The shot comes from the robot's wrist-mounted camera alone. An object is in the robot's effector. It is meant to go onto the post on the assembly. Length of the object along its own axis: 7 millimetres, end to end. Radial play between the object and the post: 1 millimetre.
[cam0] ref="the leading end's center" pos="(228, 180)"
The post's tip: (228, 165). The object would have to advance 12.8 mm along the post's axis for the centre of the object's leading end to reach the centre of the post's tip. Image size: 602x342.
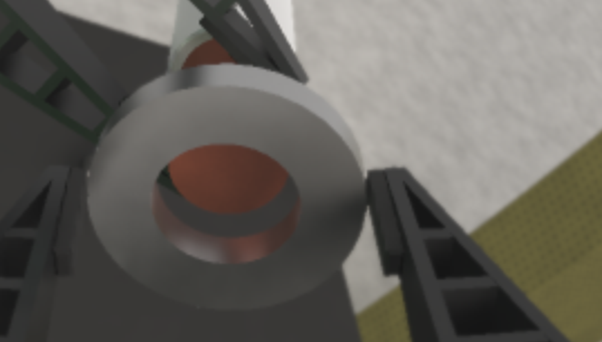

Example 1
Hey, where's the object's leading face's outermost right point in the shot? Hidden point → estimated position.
(363, 186)
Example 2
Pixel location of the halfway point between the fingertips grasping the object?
(227, 182)
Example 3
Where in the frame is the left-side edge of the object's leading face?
(94, 171)
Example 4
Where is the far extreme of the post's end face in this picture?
(227, 213)
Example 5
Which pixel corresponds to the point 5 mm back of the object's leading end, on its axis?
(226, 200)
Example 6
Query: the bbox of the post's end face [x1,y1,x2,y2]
[168, 114, 289, 213]
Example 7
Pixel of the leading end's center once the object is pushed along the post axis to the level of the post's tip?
(230, 136)
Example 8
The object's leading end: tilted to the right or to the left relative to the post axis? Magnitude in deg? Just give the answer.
3° right
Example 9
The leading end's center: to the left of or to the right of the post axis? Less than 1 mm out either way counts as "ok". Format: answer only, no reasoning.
ok
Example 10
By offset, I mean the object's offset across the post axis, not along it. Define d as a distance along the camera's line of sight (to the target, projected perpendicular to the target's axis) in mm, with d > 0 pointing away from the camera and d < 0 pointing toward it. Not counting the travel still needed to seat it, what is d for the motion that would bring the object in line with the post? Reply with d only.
5.7
